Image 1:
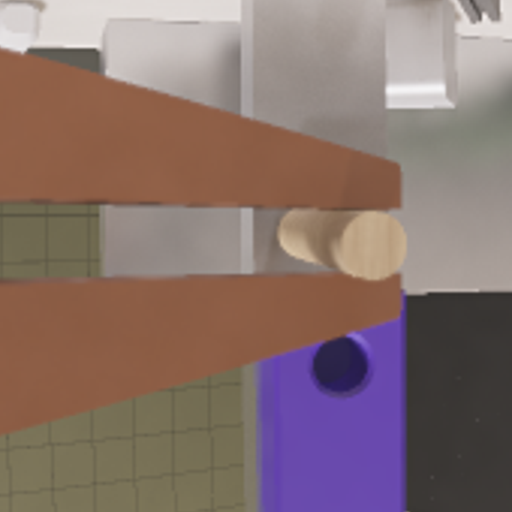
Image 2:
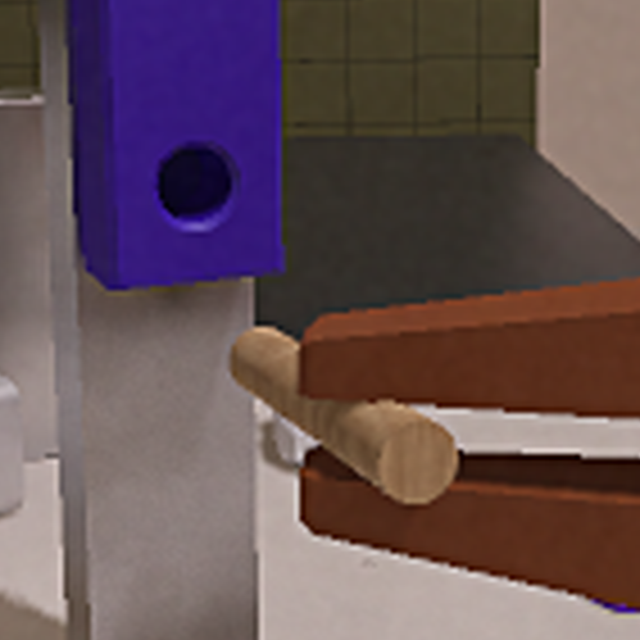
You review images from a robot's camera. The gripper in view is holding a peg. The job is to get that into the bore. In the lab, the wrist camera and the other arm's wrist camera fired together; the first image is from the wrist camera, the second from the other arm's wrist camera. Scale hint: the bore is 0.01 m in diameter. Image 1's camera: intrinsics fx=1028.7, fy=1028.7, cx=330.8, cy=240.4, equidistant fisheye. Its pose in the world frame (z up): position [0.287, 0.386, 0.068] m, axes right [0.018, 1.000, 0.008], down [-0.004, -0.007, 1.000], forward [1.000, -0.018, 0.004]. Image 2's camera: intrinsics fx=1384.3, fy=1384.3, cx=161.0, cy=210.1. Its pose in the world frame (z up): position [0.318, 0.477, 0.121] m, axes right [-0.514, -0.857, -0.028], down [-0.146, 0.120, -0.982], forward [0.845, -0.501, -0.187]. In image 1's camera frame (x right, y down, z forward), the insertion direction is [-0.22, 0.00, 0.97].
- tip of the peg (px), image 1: x=303, y=232
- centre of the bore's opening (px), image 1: x=342, y=364
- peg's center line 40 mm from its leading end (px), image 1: x=365, y=243
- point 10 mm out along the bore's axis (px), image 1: x=356, y=372
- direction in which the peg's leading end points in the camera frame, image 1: [-0.23, -0.05, 0.97]
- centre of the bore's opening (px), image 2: x=197, y=186
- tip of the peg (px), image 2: x=260, y=359
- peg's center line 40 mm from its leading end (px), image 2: x=398, y=449
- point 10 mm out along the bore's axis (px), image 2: x=223, y=199
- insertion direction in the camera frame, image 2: [-0.29, -0.17, 0.94]
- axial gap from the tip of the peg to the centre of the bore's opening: 0.3 cm
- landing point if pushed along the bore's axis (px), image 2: x=252, y=353
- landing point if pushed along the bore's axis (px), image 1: x=300, y=232
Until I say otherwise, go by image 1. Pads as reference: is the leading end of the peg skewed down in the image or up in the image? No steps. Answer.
up
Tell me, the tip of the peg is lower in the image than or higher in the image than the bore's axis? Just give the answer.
higher
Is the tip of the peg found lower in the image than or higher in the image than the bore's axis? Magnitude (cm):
higher, 2.3 cm
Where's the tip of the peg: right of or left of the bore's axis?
left
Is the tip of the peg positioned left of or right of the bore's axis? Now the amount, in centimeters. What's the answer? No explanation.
left, 0.7 cm
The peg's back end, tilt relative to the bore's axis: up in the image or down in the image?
down
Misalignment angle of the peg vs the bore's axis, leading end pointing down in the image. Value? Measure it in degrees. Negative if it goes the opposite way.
-2
